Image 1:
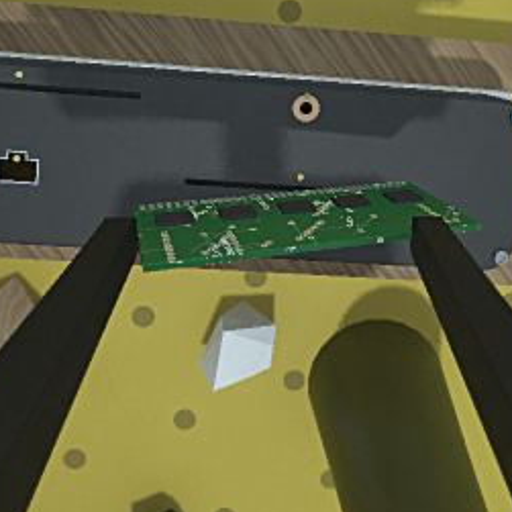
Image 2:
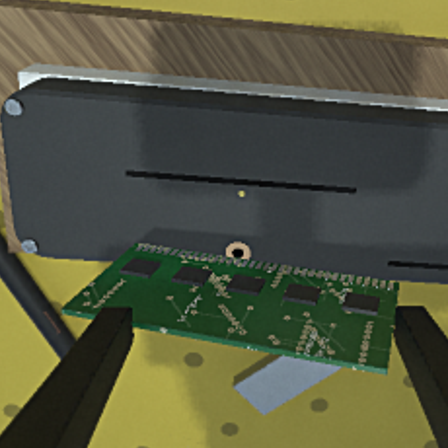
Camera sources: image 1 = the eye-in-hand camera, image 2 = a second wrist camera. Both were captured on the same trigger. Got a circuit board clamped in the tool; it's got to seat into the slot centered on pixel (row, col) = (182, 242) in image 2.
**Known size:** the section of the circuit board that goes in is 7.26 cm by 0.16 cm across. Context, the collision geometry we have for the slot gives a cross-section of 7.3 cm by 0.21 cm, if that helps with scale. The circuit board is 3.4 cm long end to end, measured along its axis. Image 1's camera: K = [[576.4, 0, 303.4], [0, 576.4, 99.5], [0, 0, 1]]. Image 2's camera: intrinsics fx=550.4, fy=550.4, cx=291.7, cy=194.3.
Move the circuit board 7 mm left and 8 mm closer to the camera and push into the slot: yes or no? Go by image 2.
No. Swing the circuit board's rear end 16° right, pivoting on its leading end. Twist it 4° clockwise, as seen from its rear end. Then make that move, and guide it straight in.
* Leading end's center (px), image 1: [280, 195]
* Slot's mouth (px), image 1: [299, 188]
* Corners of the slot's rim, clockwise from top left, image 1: [187, 178], [408, 192], [408, 199], [187, 184]
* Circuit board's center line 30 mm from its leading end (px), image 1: [323, 238]
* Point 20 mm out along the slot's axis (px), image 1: [302, 207]
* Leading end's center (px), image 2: [260, 263]
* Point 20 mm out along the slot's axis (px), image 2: [238, 209]
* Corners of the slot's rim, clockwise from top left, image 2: [129, 170], [353, 187], [352, 193], [129, 176]
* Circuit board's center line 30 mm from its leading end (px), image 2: [219, 329]
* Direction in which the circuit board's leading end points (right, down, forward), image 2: [0.24, -0.36, 0.90]
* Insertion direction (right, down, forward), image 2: [-0.03, -0.41, 0.91]
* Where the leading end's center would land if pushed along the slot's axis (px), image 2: [263, 205]
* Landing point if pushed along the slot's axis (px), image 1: [278, 163]
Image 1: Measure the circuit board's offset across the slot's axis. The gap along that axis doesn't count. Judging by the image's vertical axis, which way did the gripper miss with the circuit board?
Up
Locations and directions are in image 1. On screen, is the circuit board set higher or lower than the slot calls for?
higher
